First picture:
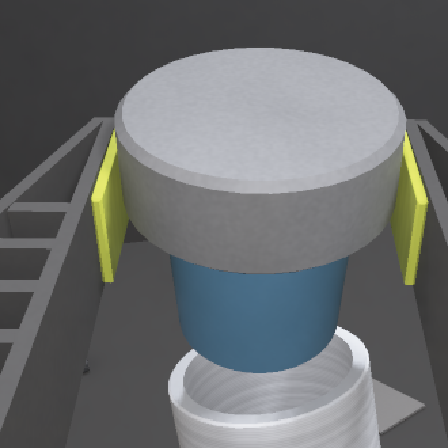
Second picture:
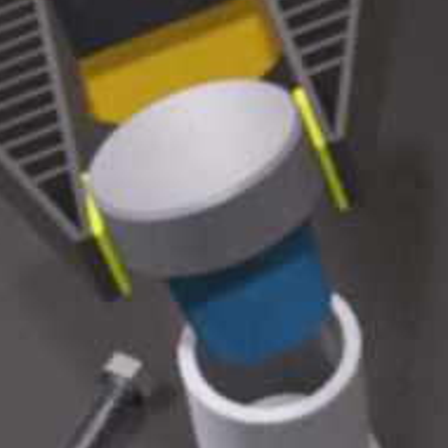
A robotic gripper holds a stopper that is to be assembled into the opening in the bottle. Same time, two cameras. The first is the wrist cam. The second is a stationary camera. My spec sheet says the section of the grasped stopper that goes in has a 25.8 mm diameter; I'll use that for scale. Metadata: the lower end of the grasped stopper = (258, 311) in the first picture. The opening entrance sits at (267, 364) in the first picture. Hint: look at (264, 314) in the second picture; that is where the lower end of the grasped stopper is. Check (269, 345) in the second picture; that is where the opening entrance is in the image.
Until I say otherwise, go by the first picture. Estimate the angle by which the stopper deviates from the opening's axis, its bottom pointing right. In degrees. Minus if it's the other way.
-7
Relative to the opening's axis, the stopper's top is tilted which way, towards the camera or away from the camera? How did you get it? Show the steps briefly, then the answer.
If it were straight, the stopper would be seen about 65° from end-on
It's seen about 46° from end-on
Its top leans 65 - 46 = 19° towards the camera, so its bottom points away from the camera
Answer: Towards
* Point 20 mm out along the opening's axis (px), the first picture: (247, 244)
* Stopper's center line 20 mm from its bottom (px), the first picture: (259, 204)
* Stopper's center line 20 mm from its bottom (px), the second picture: (224, 220)
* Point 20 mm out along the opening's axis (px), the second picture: (257, 273)
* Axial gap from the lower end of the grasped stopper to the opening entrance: 9.0 mm
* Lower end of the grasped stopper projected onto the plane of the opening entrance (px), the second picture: (269, 345)
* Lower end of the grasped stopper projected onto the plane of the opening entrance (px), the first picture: (267, 364)
